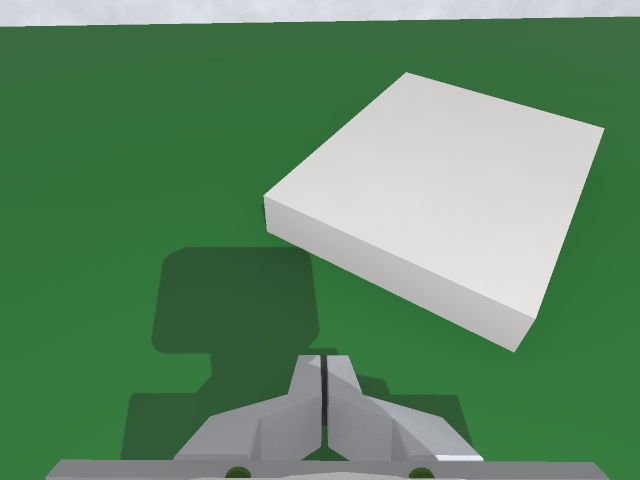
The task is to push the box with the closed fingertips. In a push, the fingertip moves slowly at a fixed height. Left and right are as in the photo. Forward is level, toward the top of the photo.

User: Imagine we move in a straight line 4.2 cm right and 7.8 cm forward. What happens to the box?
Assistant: It slides along with almost no turn.
